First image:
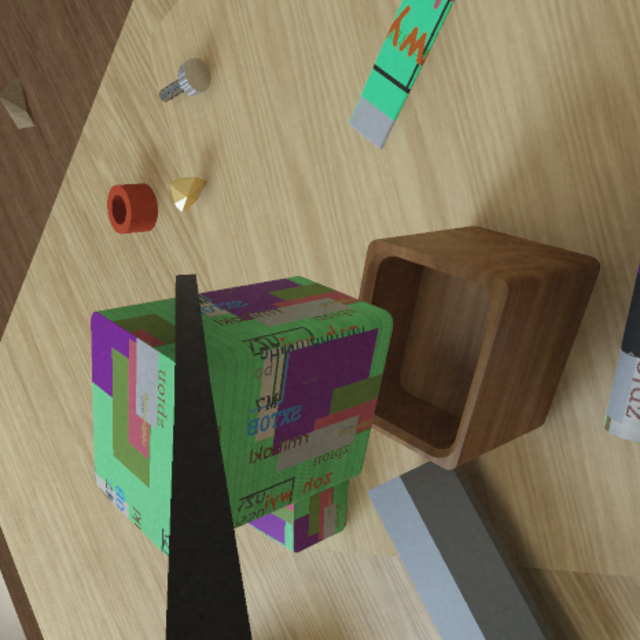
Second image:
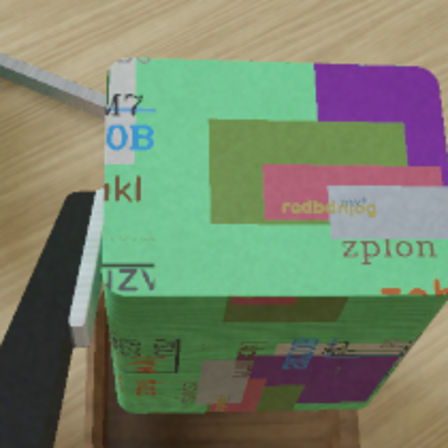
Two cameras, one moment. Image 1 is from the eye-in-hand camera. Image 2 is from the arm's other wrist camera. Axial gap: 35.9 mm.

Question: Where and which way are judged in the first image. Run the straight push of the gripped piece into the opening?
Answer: Yes. It's lined up and straight, so push it straight in.
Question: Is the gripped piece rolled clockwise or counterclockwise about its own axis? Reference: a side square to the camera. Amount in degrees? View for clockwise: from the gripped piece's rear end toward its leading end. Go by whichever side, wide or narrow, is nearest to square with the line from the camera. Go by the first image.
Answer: 35° clockwise
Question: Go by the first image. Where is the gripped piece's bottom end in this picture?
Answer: (326, 376)
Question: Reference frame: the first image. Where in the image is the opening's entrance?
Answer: (411, 354)
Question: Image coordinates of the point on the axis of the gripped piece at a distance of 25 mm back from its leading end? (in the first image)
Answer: (252, 398)
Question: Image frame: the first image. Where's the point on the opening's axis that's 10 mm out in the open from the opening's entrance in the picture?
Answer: (389, 361)
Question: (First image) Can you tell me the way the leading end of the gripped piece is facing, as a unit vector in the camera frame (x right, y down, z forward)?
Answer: [0.79, -0.25, 0.56]
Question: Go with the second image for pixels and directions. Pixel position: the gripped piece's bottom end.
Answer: (245, 319)
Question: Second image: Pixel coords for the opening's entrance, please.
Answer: (222, 372)
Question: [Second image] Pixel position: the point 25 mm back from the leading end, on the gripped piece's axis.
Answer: (257, 268)
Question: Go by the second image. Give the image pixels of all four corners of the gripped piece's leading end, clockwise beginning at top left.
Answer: (120, 233), (360, 234), (374, 409), (117, 414)
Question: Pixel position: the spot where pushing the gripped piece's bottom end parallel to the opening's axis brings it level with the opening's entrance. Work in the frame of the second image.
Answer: (230, 374)
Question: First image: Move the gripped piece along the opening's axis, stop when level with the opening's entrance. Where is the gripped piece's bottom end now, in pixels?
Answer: (414, 350)
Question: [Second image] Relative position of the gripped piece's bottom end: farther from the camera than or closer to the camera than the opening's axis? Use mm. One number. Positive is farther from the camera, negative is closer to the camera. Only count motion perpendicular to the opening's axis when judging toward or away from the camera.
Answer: 0
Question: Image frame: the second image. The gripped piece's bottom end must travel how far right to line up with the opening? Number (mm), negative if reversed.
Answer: -2
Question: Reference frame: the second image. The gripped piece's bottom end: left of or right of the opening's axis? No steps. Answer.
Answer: right
